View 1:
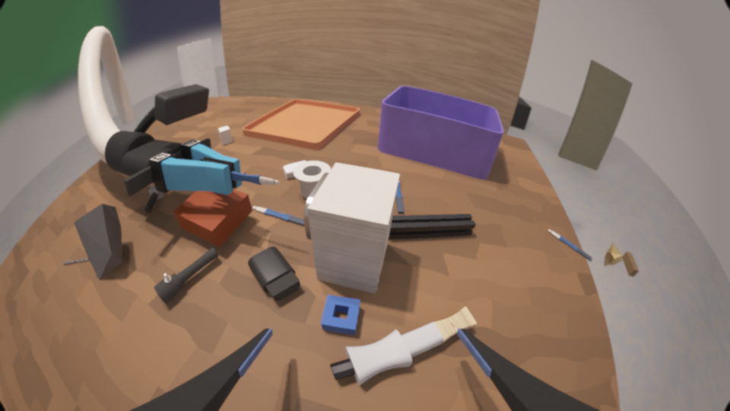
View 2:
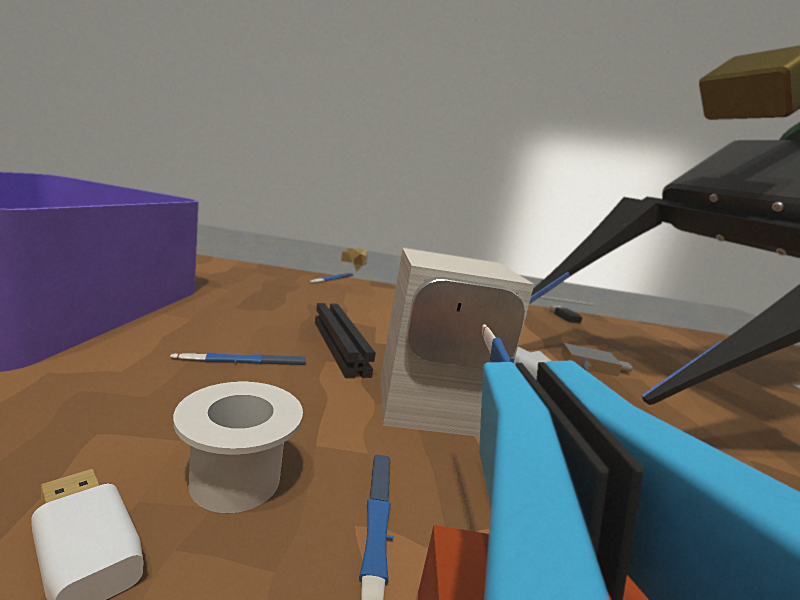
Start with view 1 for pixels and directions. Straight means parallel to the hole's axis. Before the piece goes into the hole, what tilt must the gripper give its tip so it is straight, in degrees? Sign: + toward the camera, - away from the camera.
-4°
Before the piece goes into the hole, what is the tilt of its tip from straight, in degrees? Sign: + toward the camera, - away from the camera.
+4°
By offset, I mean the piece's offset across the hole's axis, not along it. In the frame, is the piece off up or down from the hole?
up
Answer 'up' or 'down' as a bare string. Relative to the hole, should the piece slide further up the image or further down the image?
down
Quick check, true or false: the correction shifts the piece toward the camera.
False
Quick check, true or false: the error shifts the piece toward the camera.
True
